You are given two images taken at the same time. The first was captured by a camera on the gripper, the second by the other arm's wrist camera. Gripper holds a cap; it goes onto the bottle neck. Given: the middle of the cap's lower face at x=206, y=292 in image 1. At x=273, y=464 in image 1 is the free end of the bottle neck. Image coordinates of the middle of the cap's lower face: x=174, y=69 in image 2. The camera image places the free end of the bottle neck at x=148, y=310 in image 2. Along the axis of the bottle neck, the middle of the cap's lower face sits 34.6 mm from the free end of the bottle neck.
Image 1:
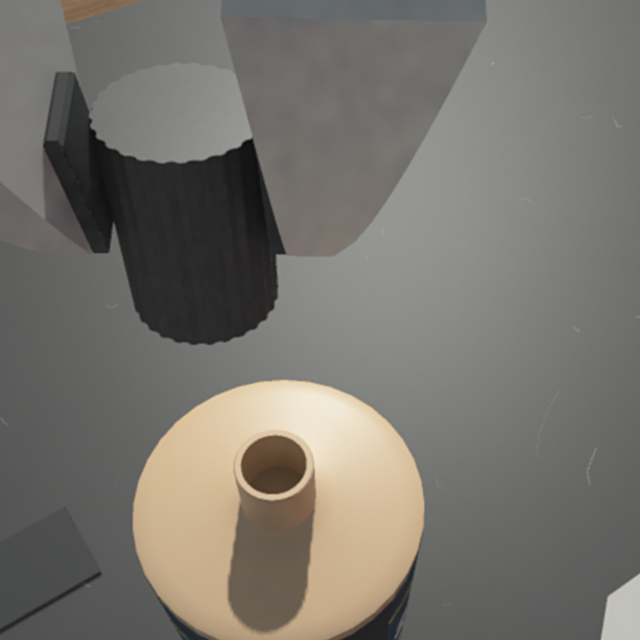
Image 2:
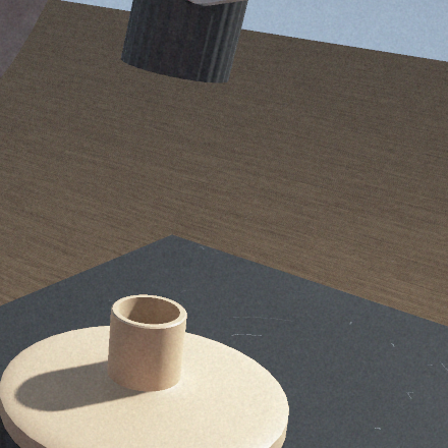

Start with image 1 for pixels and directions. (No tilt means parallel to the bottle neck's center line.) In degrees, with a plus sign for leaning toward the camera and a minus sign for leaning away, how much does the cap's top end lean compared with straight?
-9°
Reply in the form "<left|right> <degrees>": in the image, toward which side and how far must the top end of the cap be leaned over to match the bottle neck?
left 2
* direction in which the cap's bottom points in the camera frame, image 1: [-0.04, 0.63, 0.78]
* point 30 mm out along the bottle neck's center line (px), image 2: x=164, y=111
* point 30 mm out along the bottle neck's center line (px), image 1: x=255, y=343
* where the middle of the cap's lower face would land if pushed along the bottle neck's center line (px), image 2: x=155, y=293
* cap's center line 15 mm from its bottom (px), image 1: x=189, y=176
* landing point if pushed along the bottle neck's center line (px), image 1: x=239, y=442
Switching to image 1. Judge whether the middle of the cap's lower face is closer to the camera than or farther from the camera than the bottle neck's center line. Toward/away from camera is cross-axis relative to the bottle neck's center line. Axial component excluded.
farther
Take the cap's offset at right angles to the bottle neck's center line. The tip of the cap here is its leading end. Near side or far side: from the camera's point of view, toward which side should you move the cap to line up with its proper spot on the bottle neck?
Near side
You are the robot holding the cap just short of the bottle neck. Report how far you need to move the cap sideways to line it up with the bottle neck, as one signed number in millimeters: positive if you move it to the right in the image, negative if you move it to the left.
+4.2 mm
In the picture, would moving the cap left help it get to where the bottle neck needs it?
No
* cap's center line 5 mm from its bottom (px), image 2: x=182, y=33
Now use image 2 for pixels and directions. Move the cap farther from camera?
No
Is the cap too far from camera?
Yes
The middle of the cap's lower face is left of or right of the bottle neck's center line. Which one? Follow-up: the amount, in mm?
0.8 mm right
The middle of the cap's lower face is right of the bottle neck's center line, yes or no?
yes
